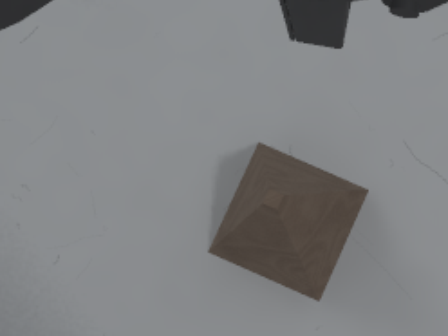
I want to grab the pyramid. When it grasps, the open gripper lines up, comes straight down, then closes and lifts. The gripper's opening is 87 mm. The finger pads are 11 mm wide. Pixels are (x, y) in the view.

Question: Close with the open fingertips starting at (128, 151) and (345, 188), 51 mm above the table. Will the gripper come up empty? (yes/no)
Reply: no
